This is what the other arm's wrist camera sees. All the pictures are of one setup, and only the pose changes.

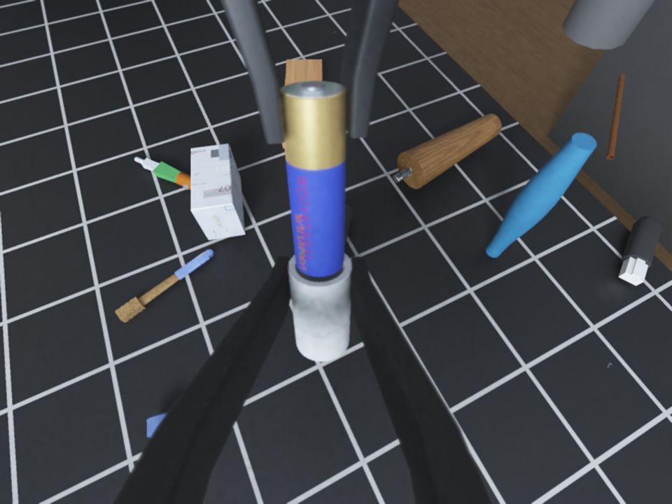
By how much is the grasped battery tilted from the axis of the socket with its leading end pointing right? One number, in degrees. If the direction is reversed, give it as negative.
0
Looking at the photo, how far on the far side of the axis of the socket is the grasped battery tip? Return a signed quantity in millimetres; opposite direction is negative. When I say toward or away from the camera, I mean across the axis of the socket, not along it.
-0.4
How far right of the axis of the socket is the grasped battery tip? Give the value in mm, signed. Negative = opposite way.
0.0

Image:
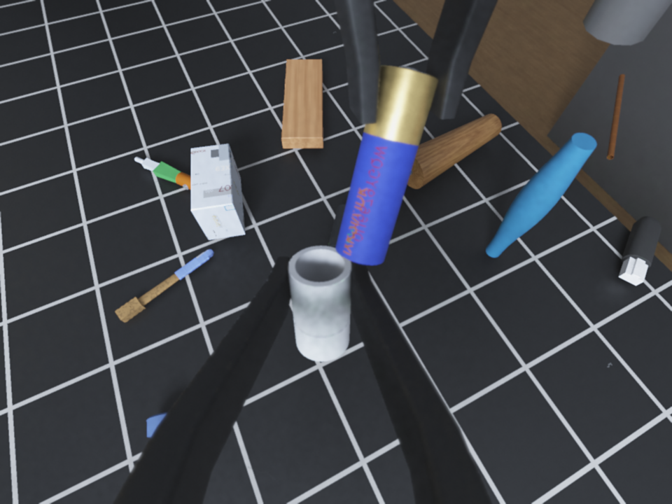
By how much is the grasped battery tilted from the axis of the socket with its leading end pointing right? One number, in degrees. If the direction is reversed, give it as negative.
-12
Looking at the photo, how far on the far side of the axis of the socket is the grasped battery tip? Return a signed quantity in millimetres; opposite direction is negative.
-2.0
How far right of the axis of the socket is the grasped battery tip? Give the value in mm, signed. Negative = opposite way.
17.0

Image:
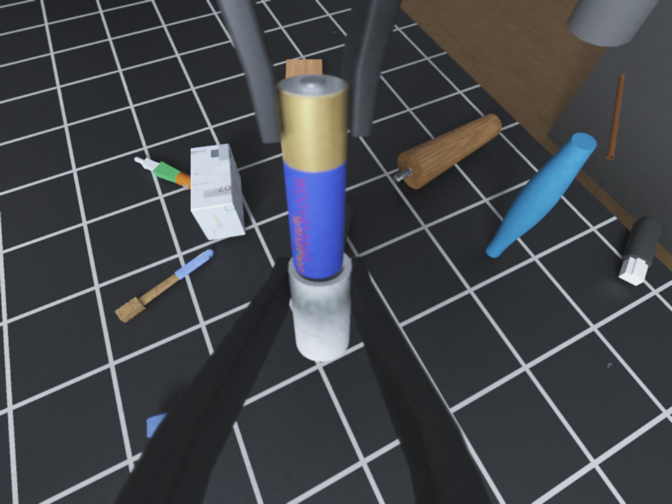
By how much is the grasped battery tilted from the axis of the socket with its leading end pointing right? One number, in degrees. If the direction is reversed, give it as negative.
0
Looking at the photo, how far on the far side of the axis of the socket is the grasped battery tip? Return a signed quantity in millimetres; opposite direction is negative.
-4.2
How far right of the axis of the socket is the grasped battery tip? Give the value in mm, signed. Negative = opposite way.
-0.7

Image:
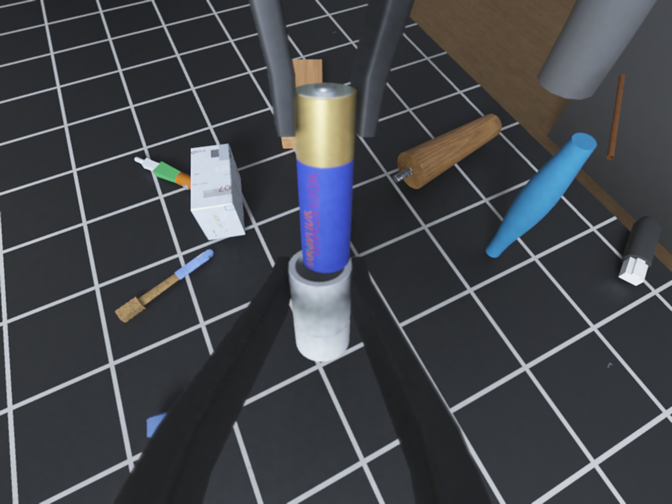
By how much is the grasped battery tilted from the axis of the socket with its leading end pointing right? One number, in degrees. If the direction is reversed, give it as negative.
-1
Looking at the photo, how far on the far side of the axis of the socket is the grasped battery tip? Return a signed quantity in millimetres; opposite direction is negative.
3.6
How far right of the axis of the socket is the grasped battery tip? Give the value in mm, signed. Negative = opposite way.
2.8

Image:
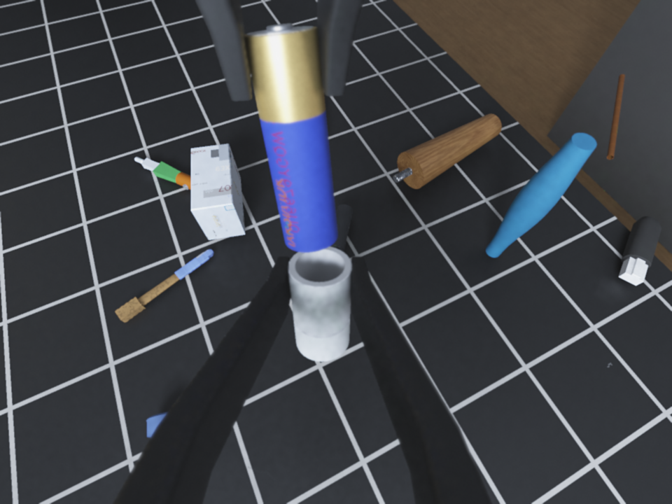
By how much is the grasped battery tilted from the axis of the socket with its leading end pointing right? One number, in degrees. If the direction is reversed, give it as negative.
5
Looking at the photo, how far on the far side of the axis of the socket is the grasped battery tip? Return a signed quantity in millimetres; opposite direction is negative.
-4.7
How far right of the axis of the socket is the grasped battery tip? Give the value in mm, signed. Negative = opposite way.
-3.0

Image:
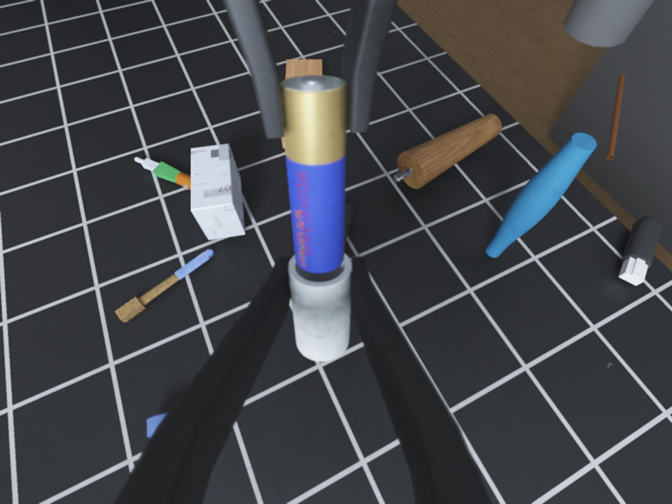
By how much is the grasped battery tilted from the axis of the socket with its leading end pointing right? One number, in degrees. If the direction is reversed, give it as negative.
0
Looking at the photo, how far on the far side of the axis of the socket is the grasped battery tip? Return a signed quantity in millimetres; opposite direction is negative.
0.0
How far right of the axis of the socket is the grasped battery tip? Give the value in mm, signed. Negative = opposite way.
0.0

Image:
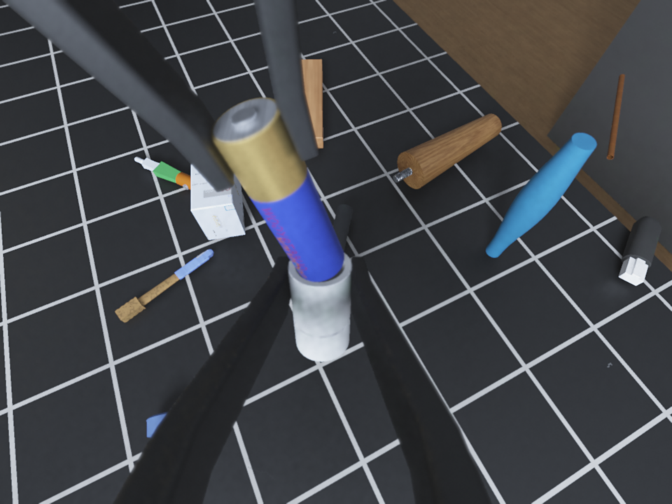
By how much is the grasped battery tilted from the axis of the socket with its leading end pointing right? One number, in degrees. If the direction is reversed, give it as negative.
16
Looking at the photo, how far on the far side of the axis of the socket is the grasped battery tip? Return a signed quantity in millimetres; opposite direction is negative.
-2.3
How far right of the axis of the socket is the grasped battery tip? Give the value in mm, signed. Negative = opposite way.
0.4

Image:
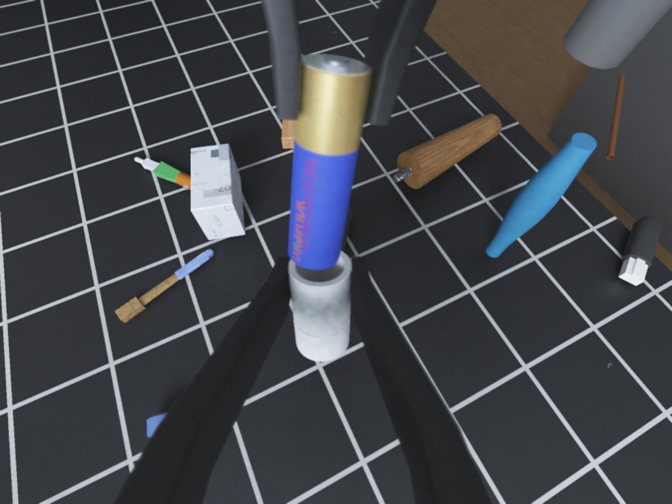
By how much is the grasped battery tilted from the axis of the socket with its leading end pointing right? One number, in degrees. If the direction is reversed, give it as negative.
-7
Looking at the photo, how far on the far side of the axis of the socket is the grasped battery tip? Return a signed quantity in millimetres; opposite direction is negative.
-5.7
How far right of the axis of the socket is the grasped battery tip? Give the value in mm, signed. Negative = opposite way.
-2.2
